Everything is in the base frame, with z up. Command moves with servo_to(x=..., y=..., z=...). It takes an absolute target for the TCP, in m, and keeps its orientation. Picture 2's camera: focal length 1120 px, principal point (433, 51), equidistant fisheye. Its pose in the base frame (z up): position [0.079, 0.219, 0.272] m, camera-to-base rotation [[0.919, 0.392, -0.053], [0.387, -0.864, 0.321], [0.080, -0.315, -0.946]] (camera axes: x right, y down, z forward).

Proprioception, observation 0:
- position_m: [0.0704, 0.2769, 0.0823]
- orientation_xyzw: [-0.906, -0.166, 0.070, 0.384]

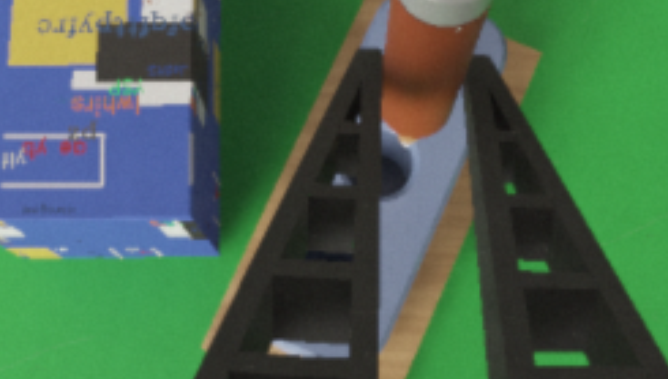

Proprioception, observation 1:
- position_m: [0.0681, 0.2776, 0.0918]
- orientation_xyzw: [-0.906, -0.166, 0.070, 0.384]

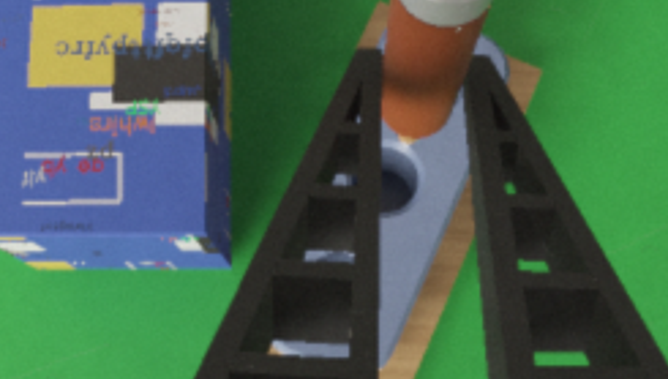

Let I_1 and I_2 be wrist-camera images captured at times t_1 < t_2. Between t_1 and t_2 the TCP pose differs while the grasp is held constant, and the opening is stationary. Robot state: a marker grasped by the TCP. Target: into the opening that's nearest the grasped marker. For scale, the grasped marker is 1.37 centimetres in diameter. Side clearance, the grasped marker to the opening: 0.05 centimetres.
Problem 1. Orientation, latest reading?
[-0.906, -0.166, 0.070, 0.384]
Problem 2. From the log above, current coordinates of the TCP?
[0.0681, 0.2776, 0.0918]
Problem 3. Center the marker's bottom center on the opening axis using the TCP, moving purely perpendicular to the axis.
servo_to(x=0.0666, y=0.2714, z=0.0918)
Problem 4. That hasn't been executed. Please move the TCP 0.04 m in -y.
servo_to(x=0.0681, y=0.2376, z=0.0918)
